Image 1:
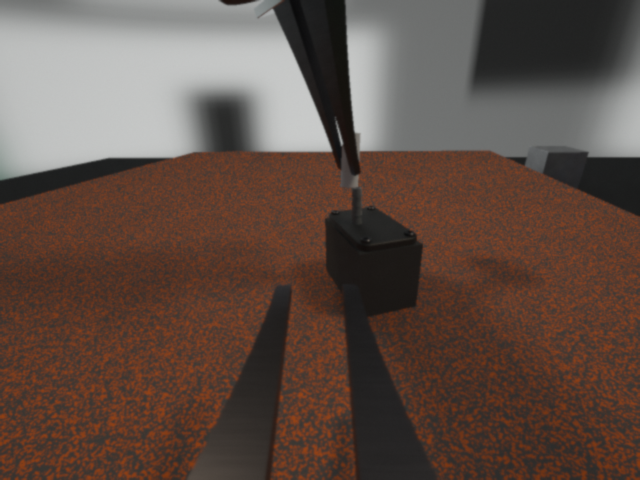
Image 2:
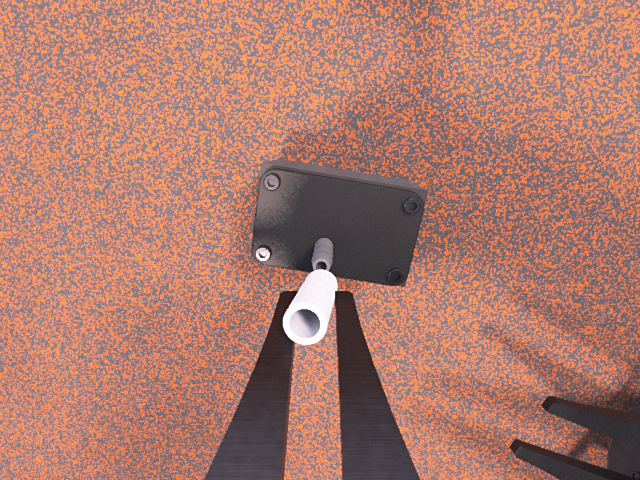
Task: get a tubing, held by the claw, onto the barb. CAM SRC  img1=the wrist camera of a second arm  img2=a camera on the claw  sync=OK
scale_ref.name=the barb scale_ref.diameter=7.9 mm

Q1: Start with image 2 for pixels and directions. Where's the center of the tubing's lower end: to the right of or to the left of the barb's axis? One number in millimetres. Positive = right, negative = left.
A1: 0.9

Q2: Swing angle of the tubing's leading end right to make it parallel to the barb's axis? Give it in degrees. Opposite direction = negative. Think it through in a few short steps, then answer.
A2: Leading end at [321, 285]
30 mm back along its center line: [307, 316]
If it were straight, that would be at [316, 326]
The difference has a component of 9.6 px left
At about 3.61 px/mm, that's 9.6 / 3.61 = 2.7 mm
Its rear end leans asin(2.7 / 30) = 5° that way, so its leading end points right
=> -5

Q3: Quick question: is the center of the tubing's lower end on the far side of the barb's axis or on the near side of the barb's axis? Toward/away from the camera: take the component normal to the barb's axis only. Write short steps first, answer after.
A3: Image 2: leading end at [321, 285], barb at [321, 266]
Image 1: leading end at [349, 186], barb at [357, 187]
Let g be the gap along the axis, d the offset away from image 2's camera, and s the offset to the right in image 2
s ≈ 0.9 mm
In image 2 it looks 6.6 mm out along the axis: 0.33 g + 0.94 d - 0.01 s = 6.6
In image 1 it looks 0.8 mm out along the axis: 0.97 g - 0.11 d - 0.22 s = 0.8
Solving: g = 1.8 mm, d = 6.4 mm
=> far side

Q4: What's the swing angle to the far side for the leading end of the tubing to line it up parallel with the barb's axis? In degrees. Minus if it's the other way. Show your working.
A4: If it were straight, the tubing would be seen about 22° from end-on
It's seen about 18° from end-on
Its rear end leans 22 - 18 = 4° to the near side, so its leading end points to the far side
=> -4
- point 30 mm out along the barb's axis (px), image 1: [358, 143]
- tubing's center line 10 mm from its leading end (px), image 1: [349, 171]
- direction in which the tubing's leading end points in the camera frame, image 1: [-0.02, 0.95, 0.30]
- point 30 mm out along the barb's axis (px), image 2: [316, 302]
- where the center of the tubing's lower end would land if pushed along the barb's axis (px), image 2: [321, 283]
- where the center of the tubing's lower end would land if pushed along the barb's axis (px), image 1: [349, 189]

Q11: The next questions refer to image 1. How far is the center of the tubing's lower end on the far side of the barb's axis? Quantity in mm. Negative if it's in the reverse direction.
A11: -3.4

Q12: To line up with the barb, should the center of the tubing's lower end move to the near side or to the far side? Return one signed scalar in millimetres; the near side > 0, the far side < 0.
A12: -3.4
